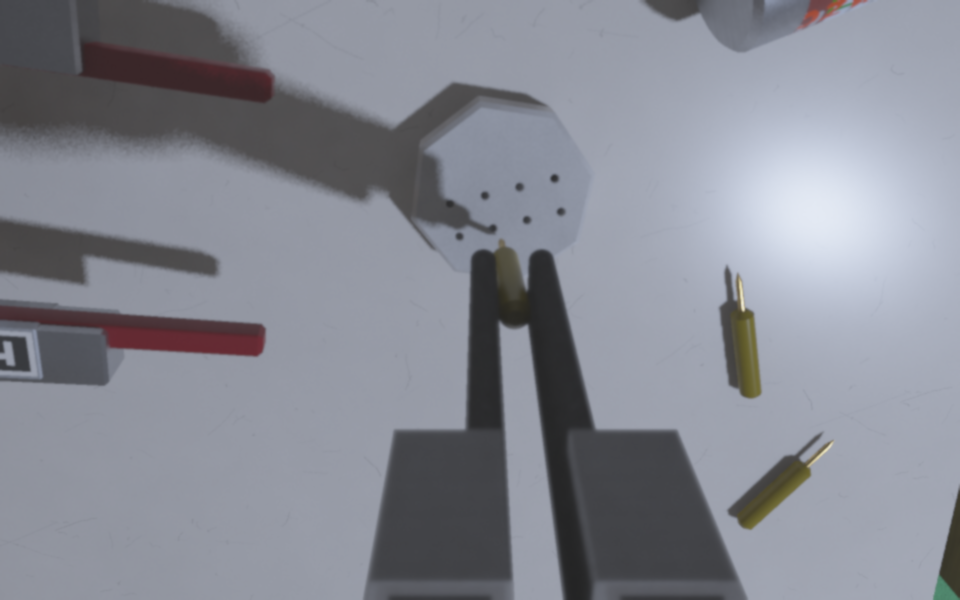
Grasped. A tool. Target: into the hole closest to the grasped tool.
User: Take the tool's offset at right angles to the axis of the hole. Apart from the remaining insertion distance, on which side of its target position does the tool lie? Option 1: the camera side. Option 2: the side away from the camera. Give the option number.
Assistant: 2
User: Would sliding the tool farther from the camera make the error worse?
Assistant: Yes
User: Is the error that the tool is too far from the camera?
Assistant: Yes
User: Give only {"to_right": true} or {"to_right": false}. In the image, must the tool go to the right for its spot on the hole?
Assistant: {"to_right": false}
